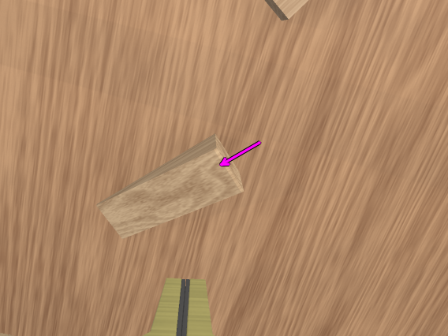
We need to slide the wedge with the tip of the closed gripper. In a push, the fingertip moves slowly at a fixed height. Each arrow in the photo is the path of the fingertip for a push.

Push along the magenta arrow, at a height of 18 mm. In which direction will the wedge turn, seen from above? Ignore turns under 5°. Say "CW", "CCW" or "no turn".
no turn

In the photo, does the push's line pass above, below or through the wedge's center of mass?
Through it

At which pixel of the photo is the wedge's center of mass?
[182, 184]

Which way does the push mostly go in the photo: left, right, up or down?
left

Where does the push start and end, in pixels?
From [259, 142] to [221, 164]
